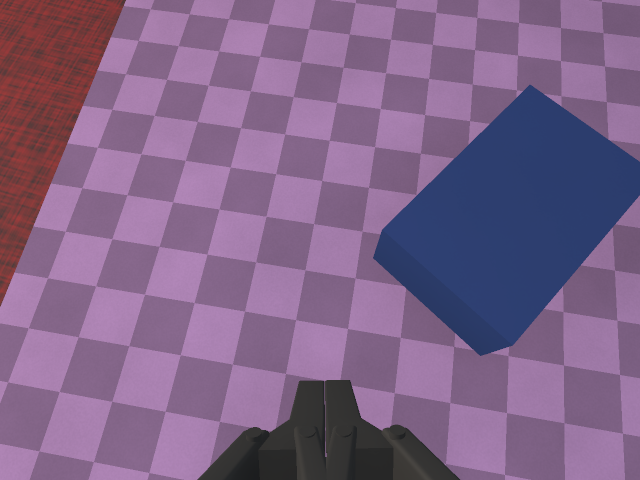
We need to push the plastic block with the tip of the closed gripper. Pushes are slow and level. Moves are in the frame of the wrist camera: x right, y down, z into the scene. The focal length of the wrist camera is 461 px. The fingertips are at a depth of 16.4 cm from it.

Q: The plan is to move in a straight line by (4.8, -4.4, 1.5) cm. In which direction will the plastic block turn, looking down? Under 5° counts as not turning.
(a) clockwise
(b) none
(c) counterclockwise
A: b

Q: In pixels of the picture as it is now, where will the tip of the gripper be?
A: (447, 280)
